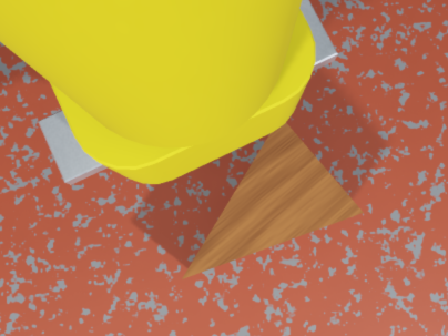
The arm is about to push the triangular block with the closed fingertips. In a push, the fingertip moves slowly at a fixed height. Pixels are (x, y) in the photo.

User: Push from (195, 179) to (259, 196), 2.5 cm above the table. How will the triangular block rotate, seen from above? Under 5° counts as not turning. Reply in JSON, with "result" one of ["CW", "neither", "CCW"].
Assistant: {"result": "neither"}
